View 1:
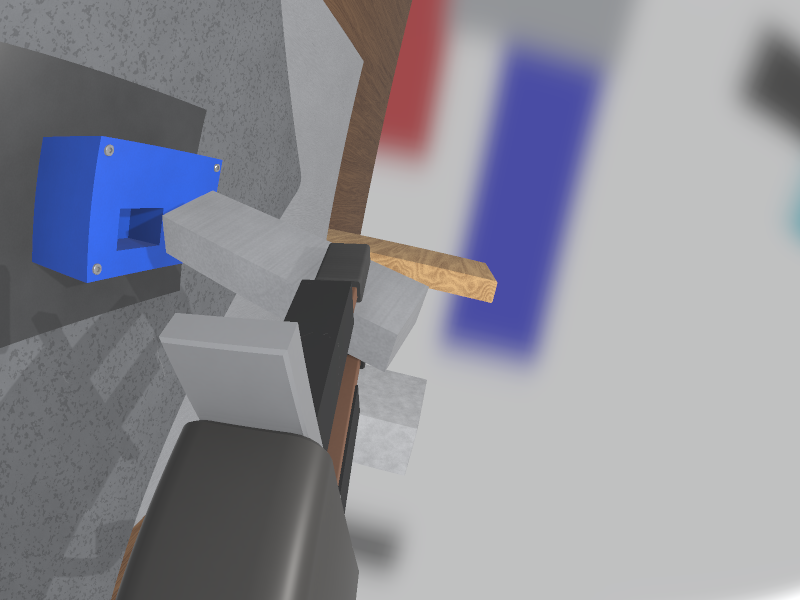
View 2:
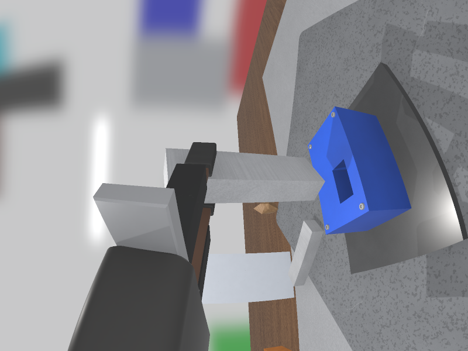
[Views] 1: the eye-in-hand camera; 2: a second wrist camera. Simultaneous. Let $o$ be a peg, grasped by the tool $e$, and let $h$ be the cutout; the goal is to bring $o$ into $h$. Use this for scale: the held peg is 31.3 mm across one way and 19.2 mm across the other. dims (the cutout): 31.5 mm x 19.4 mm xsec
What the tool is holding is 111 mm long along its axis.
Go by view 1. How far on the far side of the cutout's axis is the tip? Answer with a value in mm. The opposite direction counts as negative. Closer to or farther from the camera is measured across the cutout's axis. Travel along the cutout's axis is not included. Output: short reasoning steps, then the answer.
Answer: View 1: tip at [189, 220], cutout at [140, 228]
View 2: tip at [309, 178], cutout at [342, 181]
Let g be the gap along the axis, d the offset away from view 1's camera, and s the offset downward in view 1
s ≈ -8.0 mm
In view 1 it looks 22.0 mm out along the axis: 0.72 g + 0.7 d + 0.02 s = 22.0
In view 2 it looks -1.5 mm across the axis (down is positive): -0.95 d - 0.33 s = -1.5
Solving: g = 26.5 mm, d = 4.4 mm
So: 4.4

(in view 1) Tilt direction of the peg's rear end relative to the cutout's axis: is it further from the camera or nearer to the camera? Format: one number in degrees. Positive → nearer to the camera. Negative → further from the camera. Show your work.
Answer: If it were straight, the peg would be seen about 52° from end-on
It's seen about 48° from end-on
Its rear end leans 52 - 48 = 4° nearer to the camera, so its tip points further from the camera
So: 4

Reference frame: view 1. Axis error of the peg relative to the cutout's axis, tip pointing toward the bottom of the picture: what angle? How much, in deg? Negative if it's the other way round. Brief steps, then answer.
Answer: Tip at [189, 220]
50 mm back along its center line: [271, 261]
If it were straight, that would be at [283, 239]
The difference has a component of 24.4 px toward the bottom of the picture
At about 2.45 px/mm, that's 24.4 / 2.45 = 10.0 mm
Its rear end leans asin(10.0 / 50) = 12° that way, so its tip points toward the top of the picture
So: -12

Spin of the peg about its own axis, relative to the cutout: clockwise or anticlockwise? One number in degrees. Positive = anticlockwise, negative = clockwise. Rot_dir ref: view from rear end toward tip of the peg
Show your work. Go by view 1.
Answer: Across its tip, its midline runs from [188, 202] to [190, 238]
Matched to the cutout, that would run from [195, 200] to [184, 240]
So it's rolled about 25° anticlockwise
So: 25
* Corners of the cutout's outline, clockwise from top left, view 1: [120, 208], [163, 208], [159, 245], [116, 250]
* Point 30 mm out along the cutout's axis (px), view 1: [185, 237]
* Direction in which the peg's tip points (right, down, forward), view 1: [-0.89, -0.42, 0.16]
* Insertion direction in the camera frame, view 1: [-0.97, -0.23, 0.09]
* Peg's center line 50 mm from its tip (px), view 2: [254, 177]
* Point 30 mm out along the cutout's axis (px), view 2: [311, 180]
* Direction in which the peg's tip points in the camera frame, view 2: [0.93, 0.03, 0.37]
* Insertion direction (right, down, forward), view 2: [0.99, 0.04, 0.16]
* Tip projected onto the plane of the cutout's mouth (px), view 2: [336, 179]
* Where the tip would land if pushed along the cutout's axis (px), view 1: [150, 213]

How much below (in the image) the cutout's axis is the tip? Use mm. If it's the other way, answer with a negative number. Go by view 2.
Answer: -1.5

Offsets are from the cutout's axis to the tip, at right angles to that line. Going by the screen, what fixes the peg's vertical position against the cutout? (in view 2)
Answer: Bring it lower

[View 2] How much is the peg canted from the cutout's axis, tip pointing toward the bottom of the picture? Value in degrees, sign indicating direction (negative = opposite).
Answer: -1
